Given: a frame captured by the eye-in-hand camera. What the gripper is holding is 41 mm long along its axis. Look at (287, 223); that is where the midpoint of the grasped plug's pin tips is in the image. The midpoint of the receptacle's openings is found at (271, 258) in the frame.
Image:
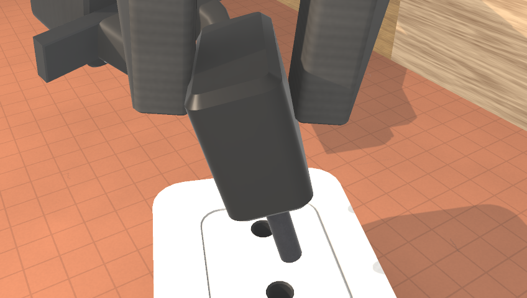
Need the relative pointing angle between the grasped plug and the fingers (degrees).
21
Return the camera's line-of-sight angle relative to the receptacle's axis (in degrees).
42
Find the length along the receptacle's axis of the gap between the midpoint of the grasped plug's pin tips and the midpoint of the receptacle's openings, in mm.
10.7
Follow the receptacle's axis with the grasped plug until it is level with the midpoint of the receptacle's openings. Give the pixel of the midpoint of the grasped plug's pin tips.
(286, 258)
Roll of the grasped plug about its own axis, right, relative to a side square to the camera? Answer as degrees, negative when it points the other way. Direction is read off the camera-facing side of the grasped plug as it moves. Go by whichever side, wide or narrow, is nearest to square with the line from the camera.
-7
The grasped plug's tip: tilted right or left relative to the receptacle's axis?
Right
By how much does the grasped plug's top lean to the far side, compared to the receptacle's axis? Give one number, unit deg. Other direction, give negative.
+2
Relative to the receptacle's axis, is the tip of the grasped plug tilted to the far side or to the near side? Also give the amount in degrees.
2° to the near side
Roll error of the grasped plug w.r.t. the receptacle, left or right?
Left
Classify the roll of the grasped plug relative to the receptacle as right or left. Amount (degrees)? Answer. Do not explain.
8° left
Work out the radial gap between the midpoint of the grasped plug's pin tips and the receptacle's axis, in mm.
3.4
